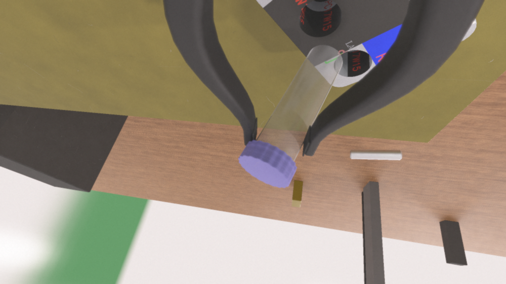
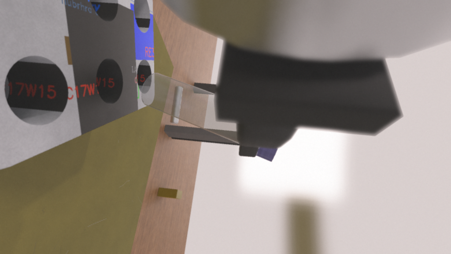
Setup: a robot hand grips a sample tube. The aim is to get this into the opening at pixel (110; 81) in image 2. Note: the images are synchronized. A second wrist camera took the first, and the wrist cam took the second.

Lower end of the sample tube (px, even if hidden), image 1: x=325, y=59
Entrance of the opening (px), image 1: x=319, y=19
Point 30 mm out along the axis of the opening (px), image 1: x=317, y=51
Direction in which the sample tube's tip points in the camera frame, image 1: [0.48, -0.78, 0.41]
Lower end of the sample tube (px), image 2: x=151, y=89
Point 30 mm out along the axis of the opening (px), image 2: x=158, y=85
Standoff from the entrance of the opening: 18 mm
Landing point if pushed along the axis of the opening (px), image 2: x=126, y=86
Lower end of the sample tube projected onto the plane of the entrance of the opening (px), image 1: x=326, y=41
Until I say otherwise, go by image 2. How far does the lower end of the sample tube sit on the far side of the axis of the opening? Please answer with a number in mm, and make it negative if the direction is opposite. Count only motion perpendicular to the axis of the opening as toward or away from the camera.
18
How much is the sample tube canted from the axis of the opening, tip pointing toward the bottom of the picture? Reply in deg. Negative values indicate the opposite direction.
-15
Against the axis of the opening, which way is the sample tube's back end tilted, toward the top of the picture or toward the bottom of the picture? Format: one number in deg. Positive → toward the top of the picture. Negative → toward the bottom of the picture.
-15
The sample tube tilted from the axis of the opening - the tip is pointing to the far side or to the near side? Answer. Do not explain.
Far side
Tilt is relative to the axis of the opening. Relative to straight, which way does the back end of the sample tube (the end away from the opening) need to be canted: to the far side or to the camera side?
Far side
